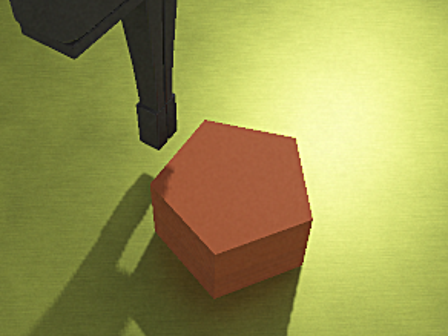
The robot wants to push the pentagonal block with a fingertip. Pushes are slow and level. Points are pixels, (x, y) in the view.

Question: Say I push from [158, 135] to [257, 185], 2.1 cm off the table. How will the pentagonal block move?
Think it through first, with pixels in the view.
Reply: In the view, it goes mostly right.
The center of mass is at [234, 204].
The push's line passes above the center of mass.
Pushing right, above the center of mass, turns it clockwise.
Answer: It slides, and turns clockwise by about 20° (seen from above).
